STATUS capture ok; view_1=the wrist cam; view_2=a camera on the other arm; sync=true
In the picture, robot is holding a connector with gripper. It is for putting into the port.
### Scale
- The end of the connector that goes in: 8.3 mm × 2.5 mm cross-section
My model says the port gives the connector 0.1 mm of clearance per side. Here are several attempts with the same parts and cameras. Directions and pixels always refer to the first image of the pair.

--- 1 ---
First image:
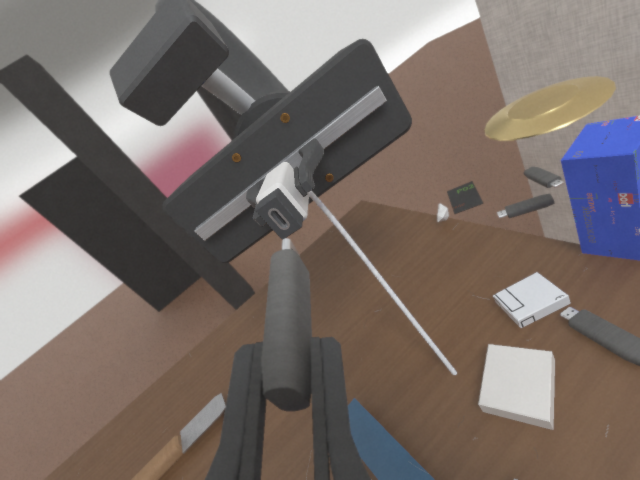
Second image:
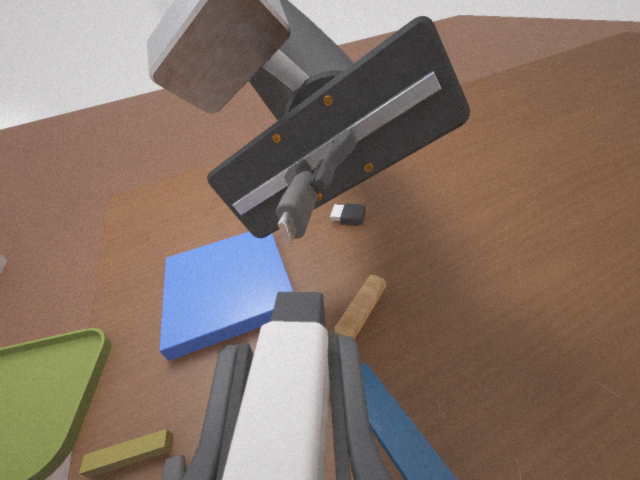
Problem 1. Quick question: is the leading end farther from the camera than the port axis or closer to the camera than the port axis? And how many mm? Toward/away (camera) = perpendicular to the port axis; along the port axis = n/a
Closer, 7.2 mm
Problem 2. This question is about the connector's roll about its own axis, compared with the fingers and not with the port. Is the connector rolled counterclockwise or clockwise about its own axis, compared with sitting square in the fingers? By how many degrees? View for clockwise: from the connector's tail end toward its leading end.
Counterclockwise, 17 deg
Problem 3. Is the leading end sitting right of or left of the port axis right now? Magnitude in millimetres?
Right, 5.7 mm
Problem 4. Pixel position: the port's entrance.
[279, 219]

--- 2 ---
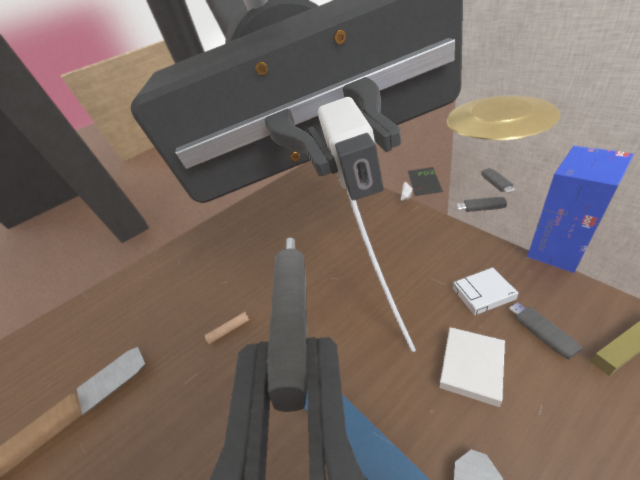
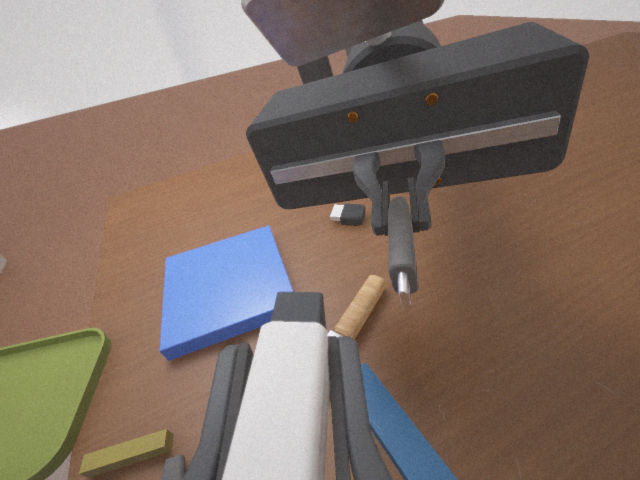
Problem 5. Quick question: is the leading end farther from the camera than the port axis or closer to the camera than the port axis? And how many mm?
Farther, 10.7 mm
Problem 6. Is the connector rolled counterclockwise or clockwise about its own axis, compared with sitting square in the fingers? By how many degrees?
Clockwise, 2 deg
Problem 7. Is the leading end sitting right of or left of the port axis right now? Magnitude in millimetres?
Left, 25.1 mm
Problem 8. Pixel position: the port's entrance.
[363, 174]

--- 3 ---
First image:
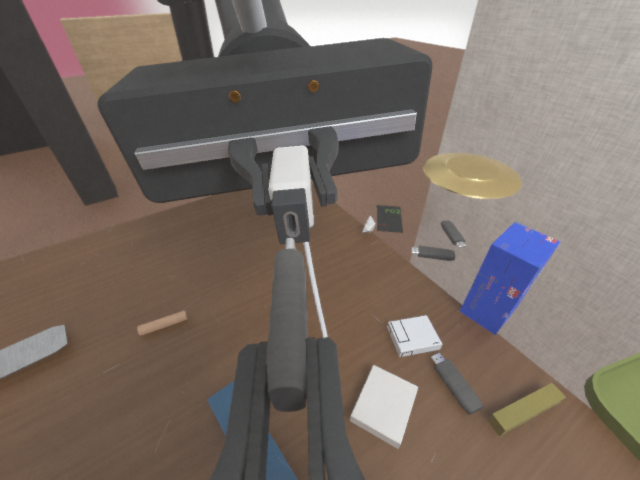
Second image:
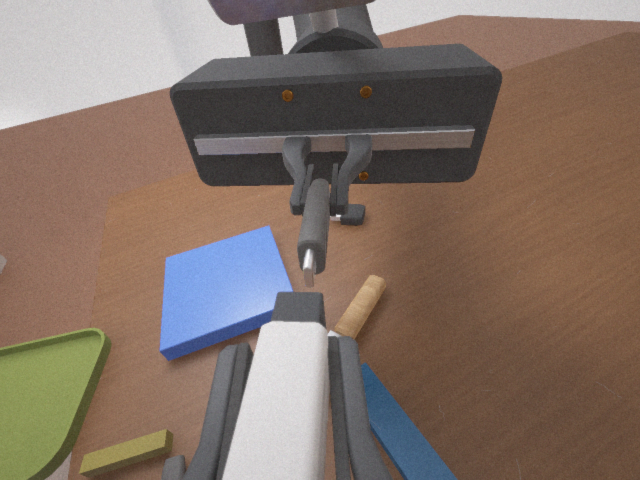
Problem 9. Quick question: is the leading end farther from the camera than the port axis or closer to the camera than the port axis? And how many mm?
0.0 mm
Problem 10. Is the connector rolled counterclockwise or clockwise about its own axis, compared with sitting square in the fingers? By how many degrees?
0 deg
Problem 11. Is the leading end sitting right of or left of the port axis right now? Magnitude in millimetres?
0.0 mm
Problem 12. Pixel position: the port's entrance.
[291, 224]
